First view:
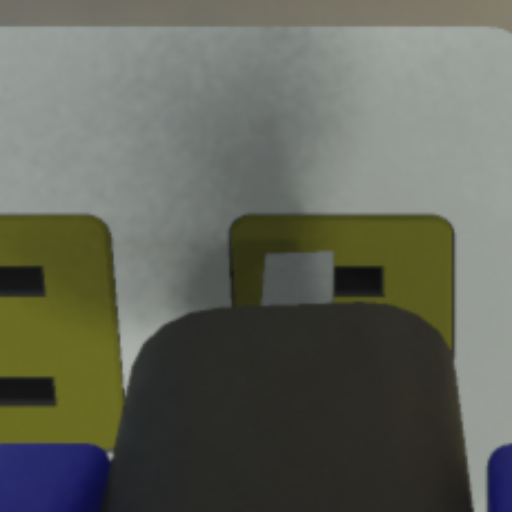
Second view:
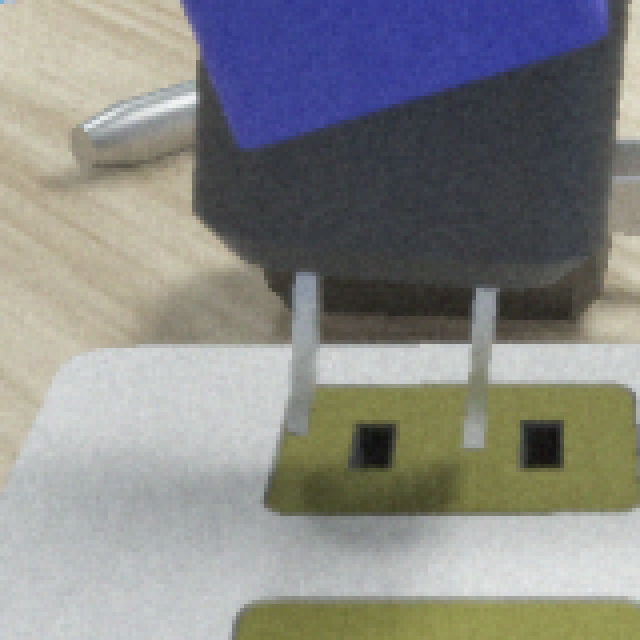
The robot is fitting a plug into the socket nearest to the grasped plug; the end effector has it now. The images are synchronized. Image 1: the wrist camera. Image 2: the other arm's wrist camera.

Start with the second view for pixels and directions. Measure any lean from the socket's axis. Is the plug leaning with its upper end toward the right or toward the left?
Its upper end is leaning toward the right.
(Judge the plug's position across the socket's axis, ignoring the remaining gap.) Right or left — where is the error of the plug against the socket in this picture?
Left
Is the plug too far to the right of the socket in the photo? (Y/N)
N
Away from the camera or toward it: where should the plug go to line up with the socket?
Away from it
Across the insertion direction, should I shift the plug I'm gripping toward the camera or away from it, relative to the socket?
I should shift it away from the camera.
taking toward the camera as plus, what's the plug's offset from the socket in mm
+3.4 mm
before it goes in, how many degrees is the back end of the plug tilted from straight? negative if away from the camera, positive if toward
-4°
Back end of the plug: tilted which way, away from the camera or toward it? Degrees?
Away from the camera, 4°
